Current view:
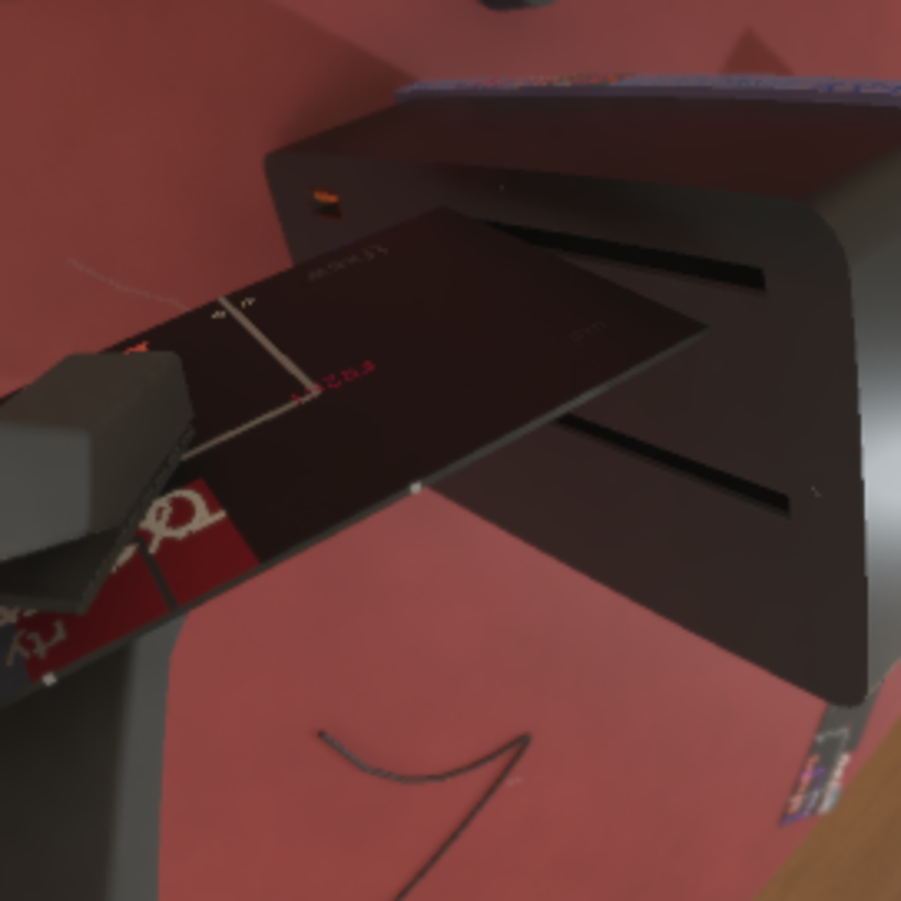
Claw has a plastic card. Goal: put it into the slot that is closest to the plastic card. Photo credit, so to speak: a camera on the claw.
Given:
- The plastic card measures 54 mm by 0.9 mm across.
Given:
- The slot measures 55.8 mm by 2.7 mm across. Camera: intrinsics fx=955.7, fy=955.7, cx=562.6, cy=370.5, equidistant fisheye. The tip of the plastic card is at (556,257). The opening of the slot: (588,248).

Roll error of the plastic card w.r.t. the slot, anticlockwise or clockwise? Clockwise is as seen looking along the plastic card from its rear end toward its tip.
Clockwise
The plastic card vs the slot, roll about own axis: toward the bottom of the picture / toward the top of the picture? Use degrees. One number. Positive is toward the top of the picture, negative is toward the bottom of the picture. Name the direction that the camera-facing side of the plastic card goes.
-7
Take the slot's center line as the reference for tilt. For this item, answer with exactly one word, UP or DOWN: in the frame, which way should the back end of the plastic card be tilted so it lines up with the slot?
DOWN
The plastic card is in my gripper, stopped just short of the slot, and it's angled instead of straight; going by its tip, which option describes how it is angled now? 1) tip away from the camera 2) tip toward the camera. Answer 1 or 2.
2
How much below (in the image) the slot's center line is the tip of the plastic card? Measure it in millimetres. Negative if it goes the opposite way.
-0.8
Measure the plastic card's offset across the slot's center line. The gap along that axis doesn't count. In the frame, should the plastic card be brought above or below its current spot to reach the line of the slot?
Below
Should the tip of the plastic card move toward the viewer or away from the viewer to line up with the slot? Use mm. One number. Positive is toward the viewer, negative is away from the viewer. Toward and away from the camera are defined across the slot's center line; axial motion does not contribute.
-1.0
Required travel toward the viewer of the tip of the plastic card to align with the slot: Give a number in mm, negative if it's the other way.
-1.0
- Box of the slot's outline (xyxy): [461, 218, 762, 293]
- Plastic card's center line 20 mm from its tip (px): (416,319)
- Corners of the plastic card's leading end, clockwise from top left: (449,207), (701,321), (702,329), (450,212)
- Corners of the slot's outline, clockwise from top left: (461,218), (759,270), (762,293), (465,234)
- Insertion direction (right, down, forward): [0.73, -0.43, 0.52]
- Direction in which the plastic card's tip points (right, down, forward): [0.79, -0.41, 0.46]
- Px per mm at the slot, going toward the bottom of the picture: 7.8
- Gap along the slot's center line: 5.8 mm
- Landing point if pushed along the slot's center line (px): (589,241)
